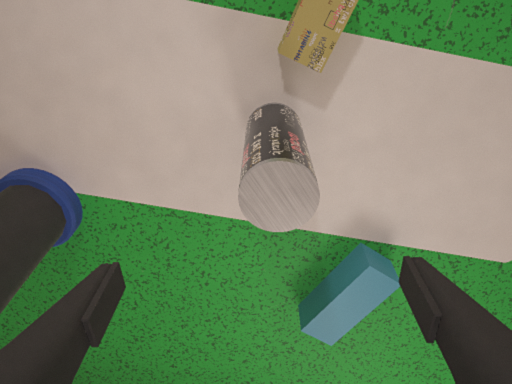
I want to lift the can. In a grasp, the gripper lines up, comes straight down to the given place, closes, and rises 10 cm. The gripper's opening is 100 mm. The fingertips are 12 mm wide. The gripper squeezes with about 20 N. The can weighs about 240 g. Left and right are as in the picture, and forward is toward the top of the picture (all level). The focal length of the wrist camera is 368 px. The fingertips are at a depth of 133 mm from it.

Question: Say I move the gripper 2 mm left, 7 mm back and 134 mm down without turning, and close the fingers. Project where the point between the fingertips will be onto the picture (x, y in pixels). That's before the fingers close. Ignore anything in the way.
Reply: (258, 148)

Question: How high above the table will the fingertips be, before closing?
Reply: 105 mm

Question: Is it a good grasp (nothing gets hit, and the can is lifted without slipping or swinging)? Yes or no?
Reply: No

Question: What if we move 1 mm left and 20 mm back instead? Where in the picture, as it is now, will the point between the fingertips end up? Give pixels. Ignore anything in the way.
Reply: (256, 310)
